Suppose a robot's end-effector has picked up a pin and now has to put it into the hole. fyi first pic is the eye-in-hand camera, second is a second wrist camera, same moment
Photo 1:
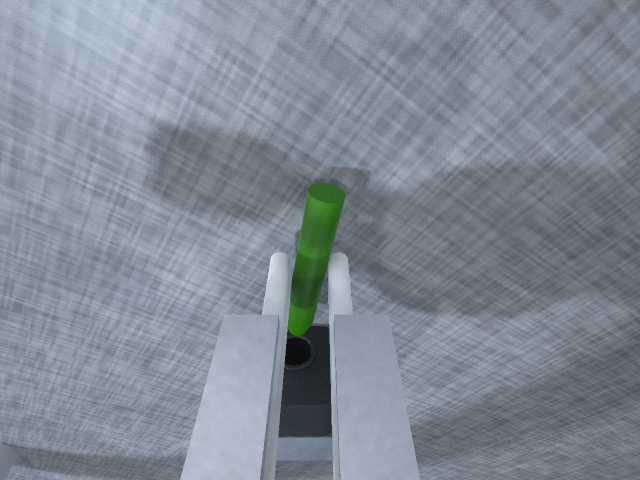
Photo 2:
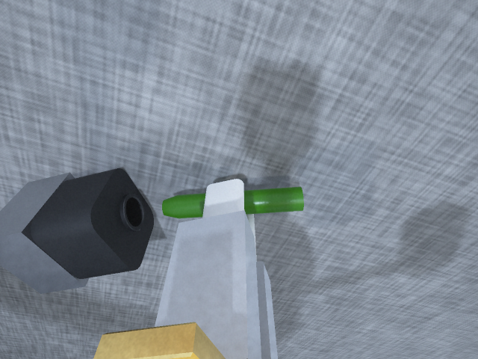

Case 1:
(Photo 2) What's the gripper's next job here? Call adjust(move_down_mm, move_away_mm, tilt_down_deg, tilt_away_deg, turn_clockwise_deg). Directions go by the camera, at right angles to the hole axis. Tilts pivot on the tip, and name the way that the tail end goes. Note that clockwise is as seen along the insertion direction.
adjust(-1.1, -1.7, -8, -6, 0)
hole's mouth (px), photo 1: (294, 350)
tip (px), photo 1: (297, 327)
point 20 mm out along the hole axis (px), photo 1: (293, 326)
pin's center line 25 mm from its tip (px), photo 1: (304, 294)
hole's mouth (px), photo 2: (135, 211)
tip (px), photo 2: (164, 207)
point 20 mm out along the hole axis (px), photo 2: (166, 205)
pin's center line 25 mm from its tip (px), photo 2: (206, 204)
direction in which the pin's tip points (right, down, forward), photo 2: [-1.00, 0.07, 0.06]
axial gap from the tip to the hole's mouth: 17.9 mm
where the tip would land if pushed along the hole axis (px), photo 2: (137, 213)
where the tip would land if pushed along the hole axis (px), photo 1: (298, 349)
